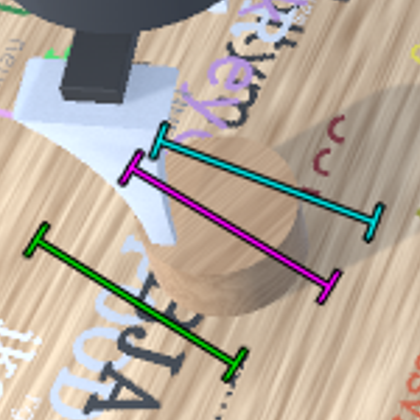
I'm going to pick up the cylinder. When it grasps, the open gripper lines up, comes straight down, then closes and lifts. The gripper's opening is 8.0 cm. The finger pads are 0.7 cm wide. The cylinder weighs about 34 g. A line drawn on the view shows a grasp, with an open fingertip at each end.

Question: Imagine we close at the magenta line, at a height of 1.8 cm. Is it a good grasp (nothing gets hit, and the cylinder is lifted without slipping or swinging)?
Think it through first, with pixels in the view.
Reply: Open fingertips: [131, 167] and [329, 286]
Way in: clear.
The fingers overlap it by 1.0 cm from their tips.
Width at the pads: 5.0 cm
Once gripped, the pads press on it head-on.
Weight: about 34 g
Center of mass: [223, 226], 0.1 cm horizontally from the middle of where it's gripped
The pads can hold that.
Answer: Yes
